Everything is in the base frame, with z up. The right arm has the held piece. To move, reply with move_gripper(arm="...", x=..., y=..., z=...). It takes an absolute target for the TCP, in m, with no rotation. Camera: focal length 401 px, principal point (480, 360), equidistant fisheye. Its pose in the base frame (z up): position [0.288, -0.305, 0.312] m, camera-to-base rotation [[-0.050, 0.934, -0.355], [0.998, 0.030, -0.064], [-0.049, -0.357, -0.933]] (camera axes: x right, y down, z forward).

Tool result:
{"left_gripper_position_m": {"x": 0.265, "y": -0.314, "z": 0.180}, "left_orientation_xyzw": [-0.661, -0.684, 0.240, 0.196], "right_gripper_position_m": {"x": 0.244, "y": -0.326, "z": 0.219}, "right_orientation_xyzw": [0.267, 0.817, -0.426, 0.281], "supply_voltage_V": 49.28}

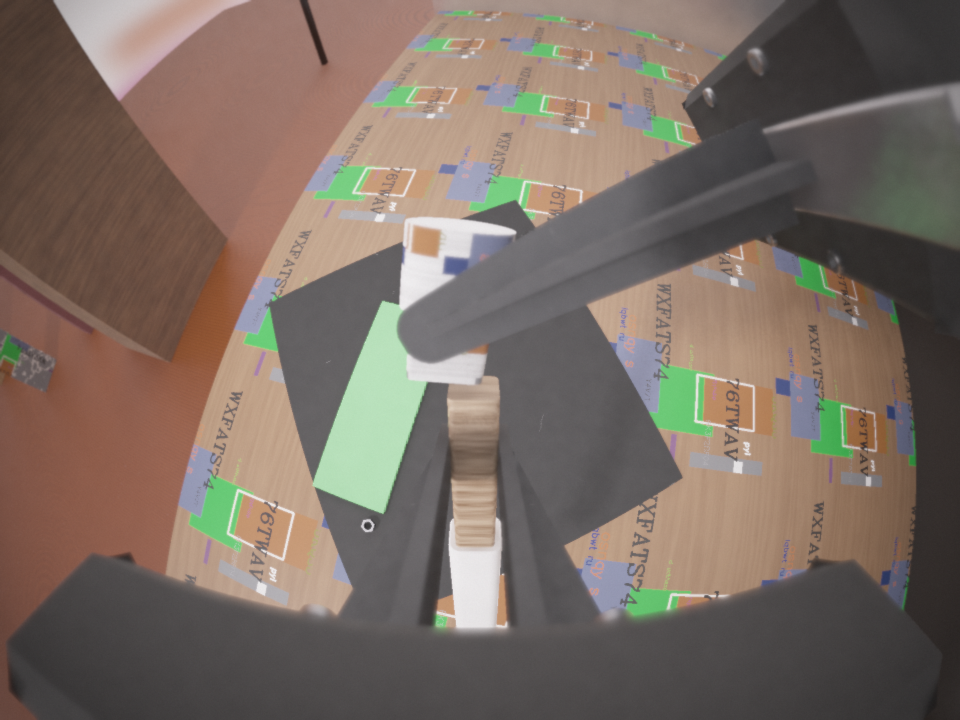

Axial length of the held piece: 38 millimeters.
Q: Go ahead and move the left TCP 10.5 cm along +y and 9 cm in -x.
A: move_gripper(arm="left", x=0.175, y=-0.209, z=0.180)

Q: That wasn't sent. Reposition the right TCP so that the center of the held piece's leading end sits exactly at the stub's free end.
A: move_gripper(arm="right", x=0.249, y=-0.318, z=0.211)
